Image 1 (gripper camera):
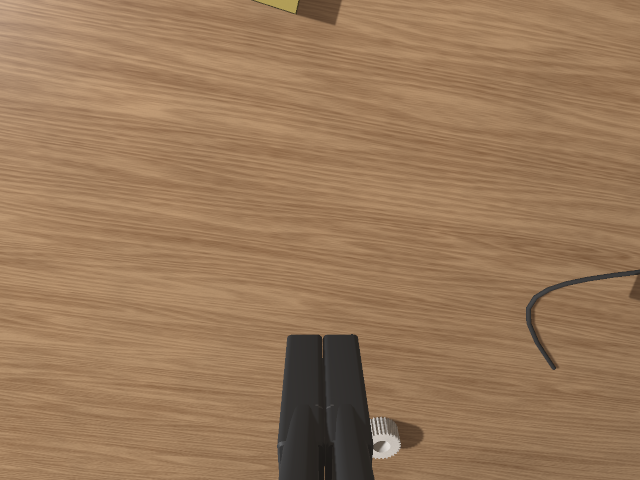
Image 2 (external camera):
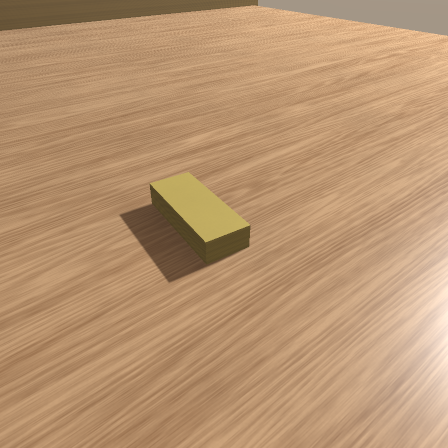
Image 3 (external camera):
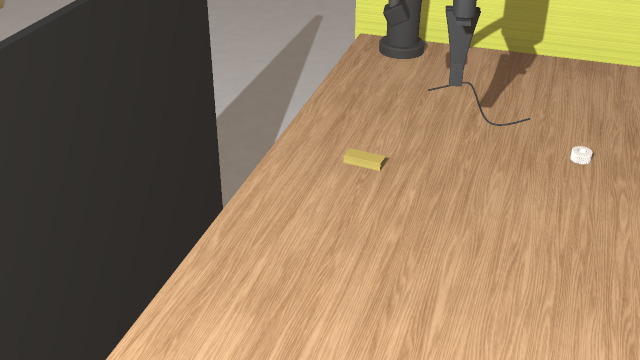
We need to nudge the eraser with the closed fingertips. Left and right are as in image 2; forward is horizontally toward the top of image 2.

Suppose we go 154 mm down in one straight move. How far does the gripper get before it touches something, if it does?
About 134 mm
